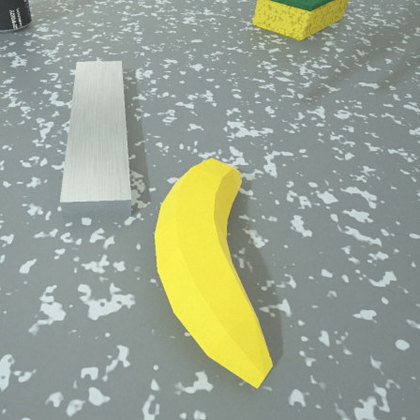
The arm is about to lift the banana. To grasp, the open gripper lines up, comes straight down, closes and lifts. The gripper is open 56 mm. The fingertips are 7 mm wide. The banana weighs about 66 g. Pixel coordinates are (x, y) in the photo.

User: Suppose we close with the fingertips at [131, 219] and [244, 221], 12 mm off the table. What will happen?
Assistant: It's held firmly, and lifts cleanly.
